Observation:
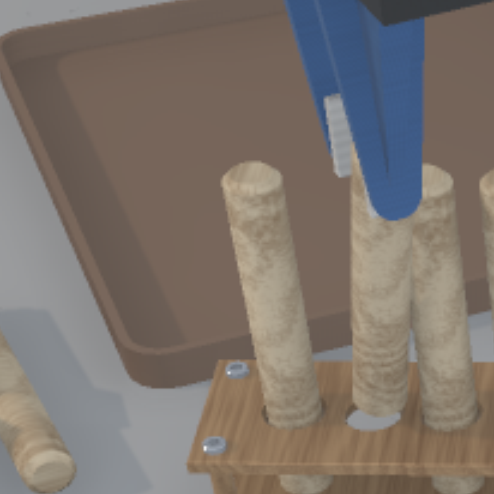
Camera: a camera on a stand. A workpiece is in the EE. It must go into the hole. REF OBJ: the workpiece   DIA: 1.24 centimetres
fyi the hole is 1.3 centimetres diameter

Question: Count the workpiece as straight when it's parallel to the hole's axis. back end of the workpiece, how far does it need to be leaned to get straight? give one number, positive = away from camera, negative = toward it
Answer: +18°
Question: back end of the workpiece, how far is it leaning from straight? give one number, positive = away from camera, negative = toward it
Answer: -18°
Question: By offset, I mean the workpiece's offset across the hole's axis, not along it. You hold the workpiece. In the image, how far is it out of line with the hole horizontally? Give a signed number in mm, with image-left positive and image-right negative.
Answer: -2.0 mm
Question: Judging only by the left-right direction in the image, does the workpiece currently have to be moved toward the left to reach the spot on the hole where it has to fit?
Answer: Yes
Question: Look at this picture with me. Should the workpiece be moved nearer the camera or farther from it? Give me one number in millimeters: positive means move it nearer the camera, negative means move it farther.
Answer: -2.8 mm
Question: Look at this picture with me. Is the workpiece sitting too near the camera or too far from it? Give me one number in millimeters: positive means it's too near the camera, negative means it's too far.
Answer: +2.8 mm
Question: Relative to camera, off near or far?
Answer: Near
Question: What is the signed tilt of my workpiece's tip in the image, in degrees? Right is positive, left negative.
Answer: -5°
